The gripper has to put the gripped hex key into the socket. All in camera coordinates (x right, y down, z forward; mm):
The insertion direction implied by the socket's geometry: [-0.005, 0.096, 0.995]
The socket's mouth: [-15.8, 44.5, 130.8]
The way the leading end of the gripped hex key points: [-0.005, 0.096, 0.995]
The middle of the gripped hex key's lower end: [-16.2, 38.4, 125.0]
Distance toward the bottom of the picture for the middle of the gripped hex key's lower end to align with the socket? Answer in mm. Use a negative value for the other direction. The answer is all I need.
5.6
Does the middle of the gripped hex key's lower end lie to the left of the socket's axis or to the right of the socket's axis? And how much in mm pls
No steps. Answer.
Left, 0.5 mm
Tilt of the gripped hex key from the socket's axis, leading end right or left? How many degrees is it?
0 degrees
